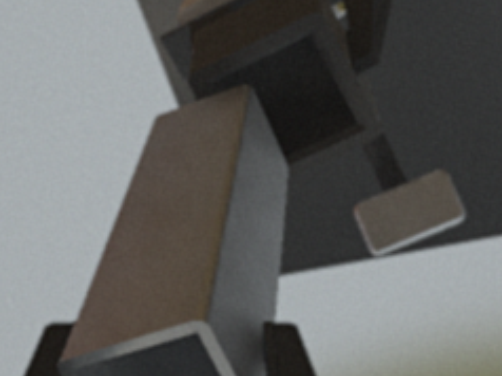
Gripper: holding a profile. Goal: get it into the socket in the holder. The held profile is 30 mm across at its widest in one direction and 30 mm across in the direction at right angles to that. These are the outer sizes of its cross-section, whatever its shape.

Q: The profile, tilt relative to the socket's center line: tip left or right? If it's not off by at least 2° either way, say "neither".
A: Right
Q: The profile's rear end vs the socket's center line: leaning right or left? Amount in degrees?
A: 4.1° left
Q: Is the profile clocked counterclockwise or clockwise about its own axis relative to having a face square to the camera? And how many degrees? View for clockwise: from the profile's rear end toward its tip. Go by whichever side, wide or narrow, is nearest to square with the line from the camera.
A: 35.0° counterclockwise
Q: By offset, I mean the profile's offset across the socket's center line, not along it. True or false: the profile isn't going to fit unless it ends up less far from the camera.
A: True
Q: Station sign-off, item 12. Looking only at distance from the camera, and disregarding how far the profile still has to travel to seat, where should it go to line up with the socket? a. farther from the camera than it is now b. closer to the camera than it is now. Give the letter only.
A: b
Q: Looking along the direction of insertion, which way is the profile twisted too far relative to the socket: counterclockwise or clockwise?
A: clockwise
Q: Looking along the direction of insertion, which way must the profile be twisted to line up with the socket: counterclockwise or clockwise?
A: counterclockwise
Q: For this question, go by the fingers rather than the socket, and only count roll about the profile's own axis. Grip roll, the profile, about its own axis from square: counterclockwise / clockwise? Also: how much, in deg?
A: 25.8° counterclockwise
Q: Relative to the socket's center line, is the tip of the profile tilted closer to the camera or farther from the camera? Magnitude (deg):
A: 0.7° farther
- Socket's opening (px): (286, 106)
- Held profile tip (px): (221, 145)
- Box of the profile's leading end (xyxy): [151, 82, 290, 204]
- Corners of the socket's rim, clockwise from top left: (212, 85), (310, 36), (358, 126), (263, 170)
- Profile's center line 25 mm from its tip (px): (211, 188)
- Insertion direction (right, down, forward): [-0.02, -0.47, 0.88]
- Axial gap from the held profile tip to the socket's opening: 5 mm
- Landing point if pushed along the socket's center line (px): (222, 137)
